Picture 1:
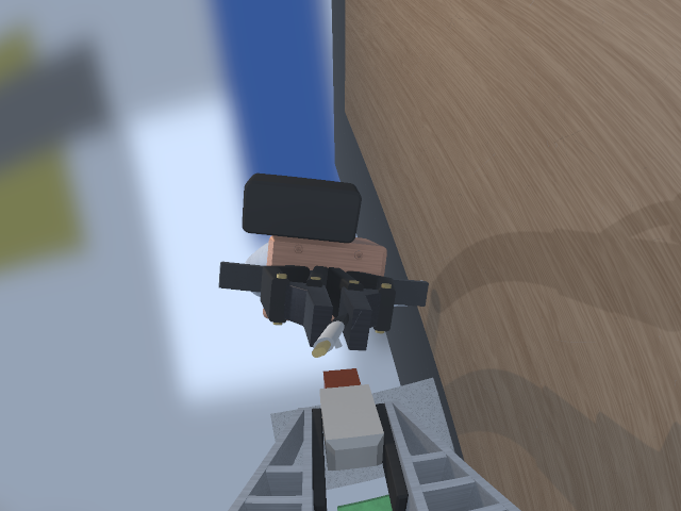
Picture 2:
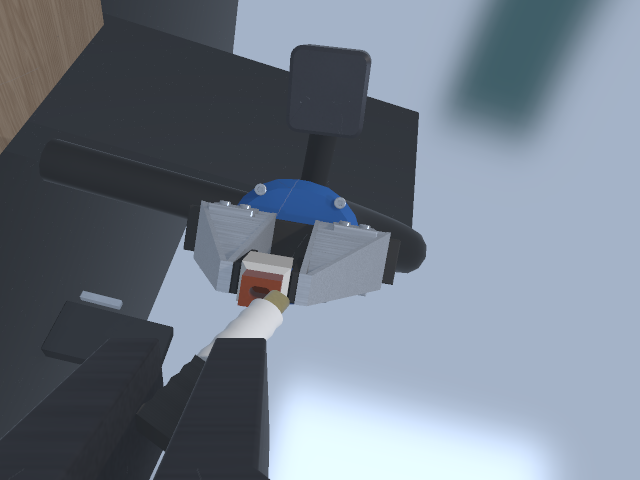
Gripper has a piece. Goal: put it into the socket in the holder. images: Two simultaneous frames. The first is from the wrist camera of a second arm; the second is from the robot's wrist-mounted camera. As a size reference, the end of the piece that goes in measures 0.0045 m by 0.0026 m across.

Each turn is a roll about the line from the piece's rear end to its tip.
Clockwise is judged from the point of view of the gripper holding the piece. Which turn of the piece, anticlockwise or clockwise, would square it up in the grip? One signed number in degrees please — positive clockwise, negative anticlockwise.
-31
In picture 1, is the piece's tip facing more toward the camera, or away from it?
Toward
